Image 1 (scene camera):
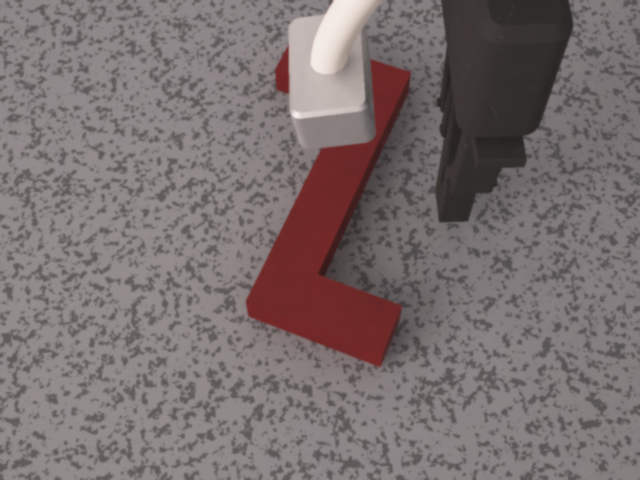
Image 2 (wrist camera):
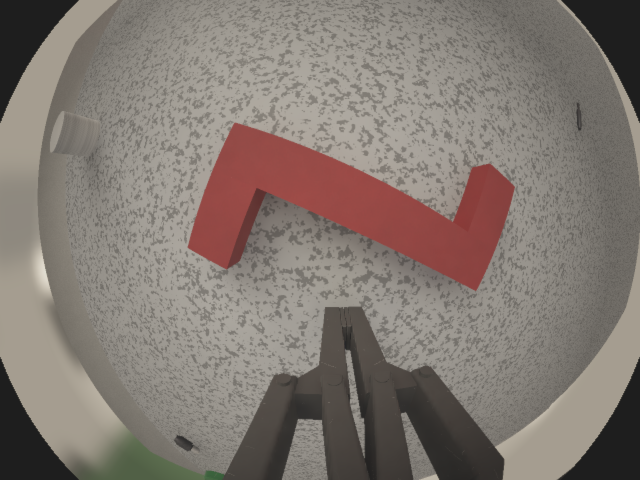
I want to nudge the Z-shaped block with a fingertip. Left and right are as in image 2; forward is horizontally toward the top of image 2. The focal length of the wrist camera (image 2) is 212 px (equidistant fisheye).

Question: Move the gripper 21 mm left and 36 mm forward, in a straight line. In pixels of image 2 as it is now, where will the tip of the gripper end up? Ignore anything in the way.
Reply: [303, 254]

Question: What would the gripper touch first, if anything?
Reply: Nothing
